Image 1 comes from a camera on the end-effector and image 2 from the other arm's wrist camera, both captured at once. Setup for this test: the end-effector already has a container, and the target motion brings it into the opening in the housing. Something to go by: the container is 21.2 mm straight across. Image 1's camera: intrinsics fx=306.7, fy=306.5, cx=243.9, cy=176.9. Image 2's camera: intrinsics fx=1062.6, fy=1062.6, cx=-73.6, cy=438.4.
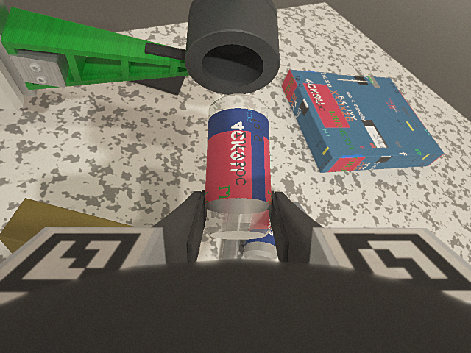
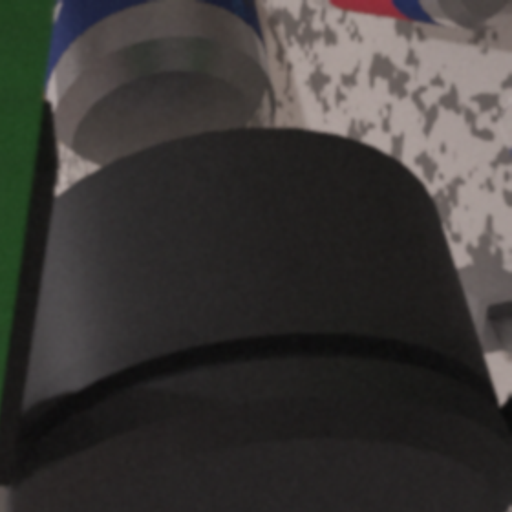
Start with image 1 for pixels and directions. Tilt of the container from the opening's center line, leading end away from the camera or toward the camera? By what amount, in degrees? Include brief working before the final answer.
If it were straight, the container would be seen about 57° from end-on
It's seen about 58° from end-on
Its back end leans 58 - 57 = 1° away from the camera, so its leading end points toward the camera
So: Toward, 1 deg

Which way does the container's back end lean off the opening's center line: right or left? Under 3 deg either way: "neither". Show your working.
Leading end at x=238, y=107
30 mm back along its center line: x=238, y=187
If it were straight, that would be at x=238, y=187
The difference has a component of 0.1 px right
At about 3.08 px/mm, that's 0.1 / 3.08 = 0.0 mm
Its back end leans asin(0.0 / 30) = 0° that way
So: neither

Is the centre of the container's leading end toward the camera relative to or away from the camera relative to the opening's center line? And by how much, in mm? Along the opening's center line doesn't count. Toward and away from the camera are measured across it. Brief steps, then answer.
Image 1: leading end at x=238, y=107, opening at x=232, y=67
Image 2: leading end at x=162, y=143, opening at x=209, y=283
Let g be the gap along the axis, d the offset away from image 1's camera, and s the offset to the right in image 1
s ≈ 2.3 mm
In image 1 it looks 13.5 mm out along the axis: 0.77 g + 0.64 d - 0.01 s = 13.5
In image 2 it looks 13.8 mm out along the axis: 0.8 g - 0.33 d - 0.5 s = 13.8
Solving: g = 18.3 mm, d = -0.9 mm
So: Toward, 0.9 mm
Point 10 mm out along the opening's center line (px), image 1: x=232, y=89
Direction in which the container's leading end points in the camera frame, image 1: [0.00, -0.94, 0.33]
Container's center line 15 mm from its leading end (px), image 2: x=148, y=37
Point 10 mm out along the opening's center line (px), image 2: x=194, y=194
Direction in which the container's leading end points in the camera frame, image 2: [-0.01, 0.86, -0.51]
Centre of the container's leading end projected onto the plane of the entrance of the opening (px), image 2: x=187, y=298
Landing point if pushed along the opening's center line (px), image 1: x=238, y=66

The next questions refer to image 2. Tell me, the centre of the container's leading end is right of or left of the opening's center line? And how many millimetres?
Left, 2.0 mm

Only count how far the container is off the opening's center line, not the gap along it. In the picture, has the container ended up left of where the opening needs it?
Yes
